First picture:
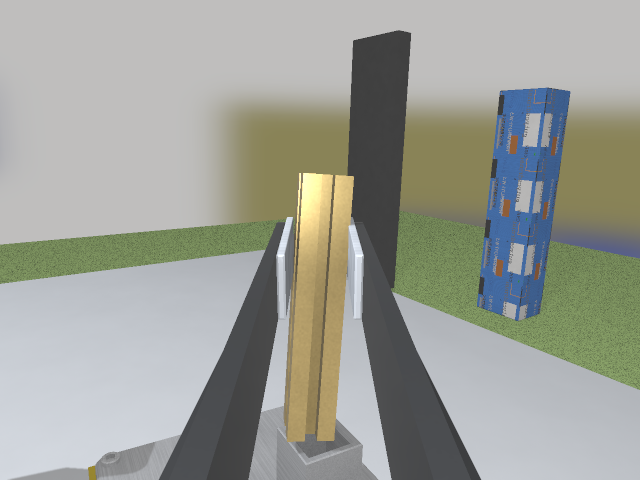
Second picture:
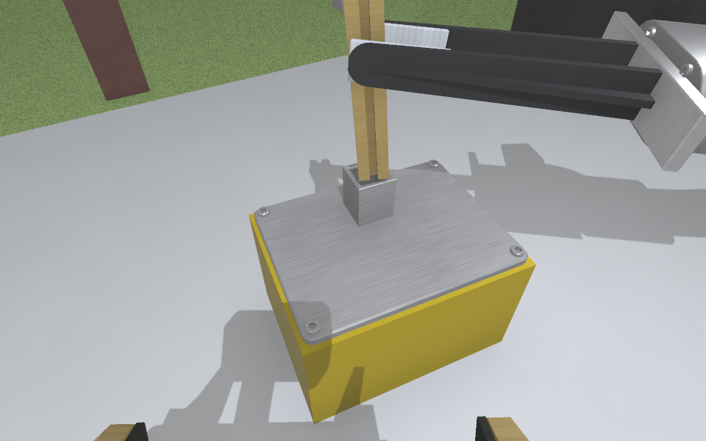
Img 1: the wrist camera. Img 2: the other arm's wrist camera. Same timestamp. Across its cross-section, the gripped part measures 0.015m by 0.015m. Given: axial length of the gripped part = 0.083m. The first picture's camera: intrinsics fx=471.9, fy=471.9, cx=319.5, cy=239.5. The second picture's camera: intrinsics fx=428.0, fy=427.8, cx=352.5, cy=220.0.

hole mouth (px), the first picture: (318,435)
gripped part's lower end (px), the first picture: (307,428)
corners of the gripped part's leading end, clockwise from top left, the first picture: (283,417), (326,416), (334,440), (287,441)
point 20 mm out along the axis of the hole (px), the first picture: (320,381)
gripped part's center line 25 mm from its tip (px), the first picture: (312,356)
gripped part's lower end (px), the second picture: (372,171)
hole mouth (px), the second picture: (369,172)
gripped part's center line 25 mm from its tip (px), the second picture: (370,127)
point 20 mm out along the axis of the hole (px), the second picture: (370,140)
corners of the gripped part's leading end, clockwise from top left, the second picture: (357,164), (386,161), (389,178), (359,181)
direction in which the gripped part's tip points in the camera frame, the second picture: [0.08, 0.75, 0.66]
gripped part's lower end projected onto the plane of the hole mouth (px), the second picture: (372,177)
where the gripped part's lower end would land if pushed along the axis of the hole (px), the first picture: (307,439)

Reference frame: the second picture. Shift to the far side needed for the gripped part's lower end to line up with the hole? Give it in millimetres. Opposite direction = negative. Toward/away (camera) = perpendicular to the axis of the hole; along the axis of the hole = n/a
+4

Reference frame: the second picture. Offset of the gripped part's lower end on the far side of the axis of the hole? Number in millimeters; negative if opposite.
-4

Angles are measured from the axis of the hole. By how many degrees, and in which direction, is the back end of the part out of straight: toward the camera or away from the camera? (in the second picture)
2°, away from the camera

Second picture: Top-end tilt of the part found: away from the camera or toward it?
The top end is tilted 2° away from the camera.

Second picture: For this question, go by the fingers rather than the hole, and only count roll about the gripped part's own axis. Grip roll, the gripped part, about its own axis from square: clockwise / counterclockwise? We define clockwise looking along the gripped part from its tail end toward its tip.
counterclockwise

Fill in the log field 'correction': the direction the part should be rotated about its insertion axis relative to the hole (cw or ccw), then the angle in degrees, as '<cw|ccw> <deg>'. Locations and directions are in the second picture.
ccw 21

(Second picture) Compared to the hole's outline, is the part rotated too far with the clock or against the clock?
with

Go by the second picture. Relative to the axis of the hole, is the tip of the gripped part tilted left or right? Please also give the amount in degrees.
5° right

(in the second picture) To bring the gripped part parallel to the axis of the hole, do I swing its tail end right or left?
right

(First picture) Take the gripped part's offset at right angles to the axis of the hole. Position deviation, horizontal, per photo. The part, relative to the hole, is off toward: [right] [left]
Left

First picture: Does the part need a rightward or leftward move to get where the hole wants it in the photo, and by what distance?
Rightward, 4 mm

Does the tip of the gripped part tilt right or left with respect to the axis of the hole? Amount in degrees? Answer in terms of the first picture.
2° left

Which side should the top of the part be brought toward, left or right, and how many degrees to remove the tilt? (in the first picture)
Left, 2°
